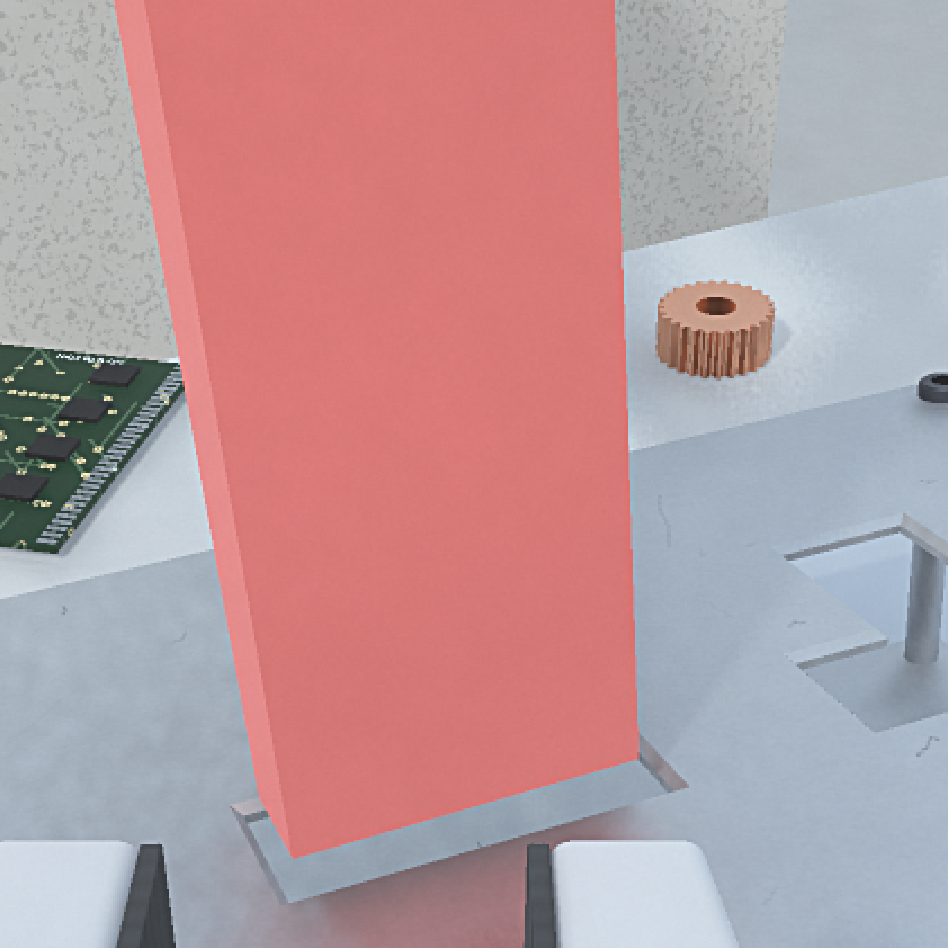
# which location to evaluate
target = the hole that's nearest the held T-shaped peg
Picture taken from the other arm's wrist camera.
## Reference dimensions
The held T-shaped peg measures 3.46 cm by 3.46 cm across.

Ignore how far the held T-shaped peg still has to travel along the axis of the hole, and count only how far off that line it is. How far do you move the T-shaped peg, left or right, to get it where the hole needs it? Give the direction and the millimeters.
1 mm right
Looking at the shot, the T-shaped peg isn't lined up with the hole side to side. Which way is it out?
Left
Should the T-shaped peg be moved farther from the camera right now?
Yes
